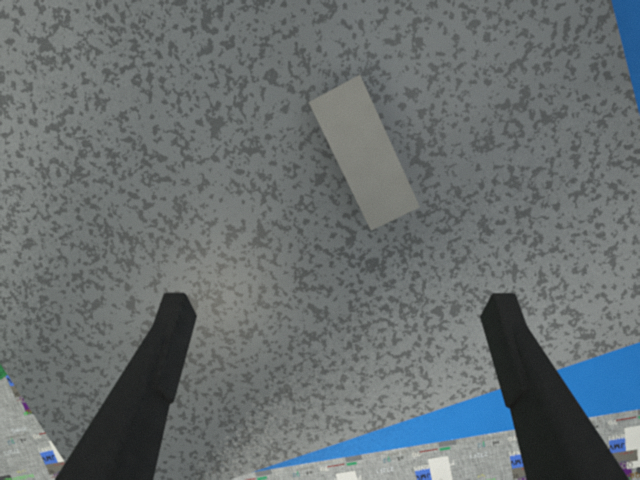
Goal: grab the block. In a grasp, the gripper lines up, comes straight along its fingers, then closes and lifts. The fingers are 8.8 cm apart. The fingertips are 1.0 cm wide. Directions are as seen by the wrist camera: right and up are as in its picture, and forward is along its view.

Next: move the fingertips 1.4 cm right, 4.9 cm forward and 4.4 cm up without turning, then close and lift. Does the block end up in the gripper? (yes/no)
no

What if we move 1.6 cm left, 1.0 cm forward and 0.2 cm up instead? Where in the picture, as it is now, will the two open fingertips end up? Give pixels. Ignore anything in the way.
[154, 292] and [423, 292]

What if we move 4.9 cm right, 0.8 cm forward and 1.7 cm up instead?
[350, 248] and [630, 247]

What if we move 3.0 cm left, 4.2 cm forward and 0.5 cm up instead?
[153, 274] and [366, 274]

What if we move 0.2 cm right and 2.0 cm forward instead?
[215, 295] and [465, 295]

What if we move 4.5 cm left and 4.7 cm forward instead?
[121, 286] and [328, 286]

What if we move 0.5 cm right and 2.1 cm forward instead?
[225, 294] and [473, 294]

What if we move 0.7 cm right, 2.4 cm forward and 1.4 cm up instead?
[232, 256] and [475, 255]

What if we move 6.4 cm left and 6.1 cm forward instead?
[96, 282] and [285, 282]
